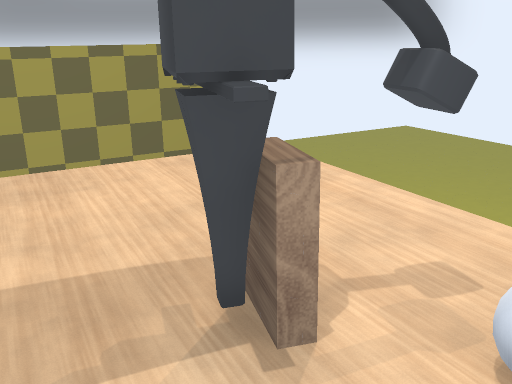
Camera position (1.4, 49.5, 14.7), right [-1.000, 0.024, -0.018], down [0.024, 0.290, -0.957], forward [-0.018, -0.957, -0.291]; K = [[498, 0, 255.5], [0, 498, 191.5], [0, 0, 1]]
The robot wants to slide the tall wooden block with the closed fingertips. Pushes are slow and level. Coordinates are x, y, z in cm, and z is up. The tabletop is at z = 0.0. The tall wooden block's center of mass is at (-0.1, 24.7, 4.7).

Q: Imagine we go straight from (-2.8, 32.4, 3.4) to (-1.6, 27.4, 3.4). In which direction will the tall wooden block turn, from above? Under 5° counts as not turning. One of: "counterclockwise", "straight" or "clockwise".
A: straight
